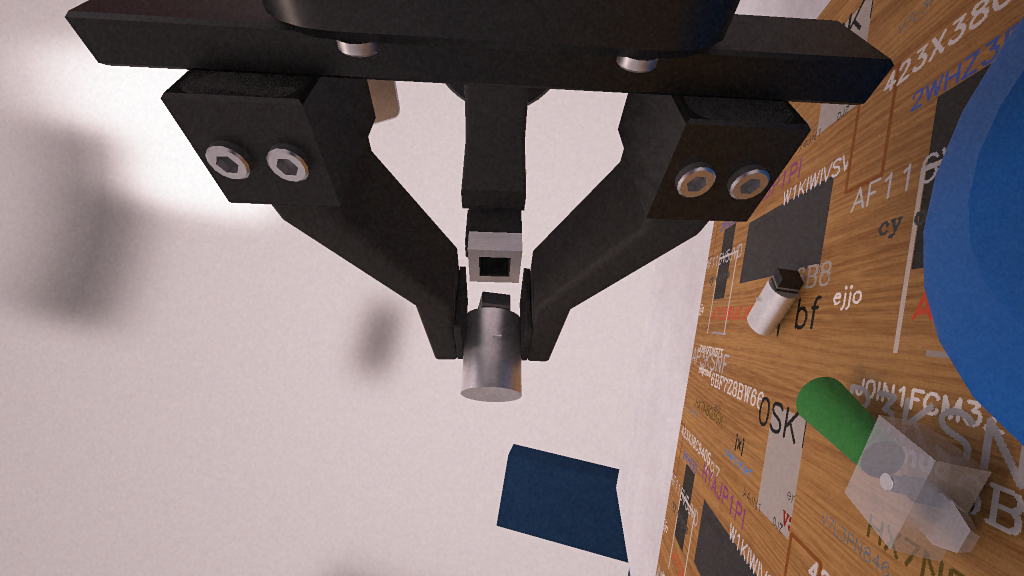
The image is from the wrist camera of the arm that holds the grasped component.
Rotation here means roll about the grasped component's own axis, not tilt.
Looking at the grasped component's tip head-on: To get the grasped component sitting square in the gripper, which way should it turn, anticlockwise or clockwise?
clockwise
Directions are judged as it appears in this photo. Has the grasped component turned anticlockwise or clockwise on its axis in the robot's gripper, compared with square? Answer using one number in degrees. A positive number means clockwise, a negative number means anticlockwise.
10
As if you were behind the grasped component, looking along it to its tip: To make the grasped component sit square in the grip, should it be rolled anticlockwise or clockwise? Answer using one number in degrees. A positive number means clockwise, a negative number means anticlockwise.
-10
